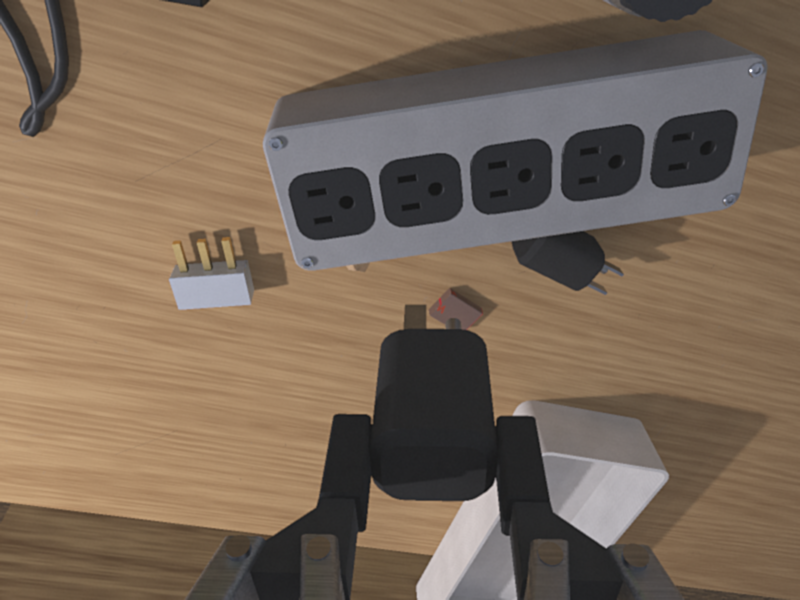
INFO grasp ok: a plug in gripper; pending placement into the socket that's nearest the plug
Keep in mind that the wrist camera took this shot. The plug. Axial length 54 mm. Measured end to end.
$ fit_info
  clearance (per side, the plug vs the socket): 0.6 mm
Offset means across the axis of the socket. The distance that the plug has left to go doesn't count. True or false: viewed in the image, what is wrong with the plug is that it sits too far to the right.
False
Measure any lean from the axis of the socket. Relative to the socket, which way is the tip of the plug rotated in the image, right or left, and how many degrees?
Right, 6 degrees
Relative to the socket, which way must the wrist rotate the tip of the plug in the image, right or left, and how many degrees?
Left, 6 degrees
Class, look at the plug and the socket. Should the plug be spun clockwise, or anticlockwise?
anticlockwise
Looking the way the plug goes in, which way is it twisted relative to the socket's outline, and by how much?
Clockwise, 6°
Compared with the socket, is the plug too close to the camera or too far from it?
Too far
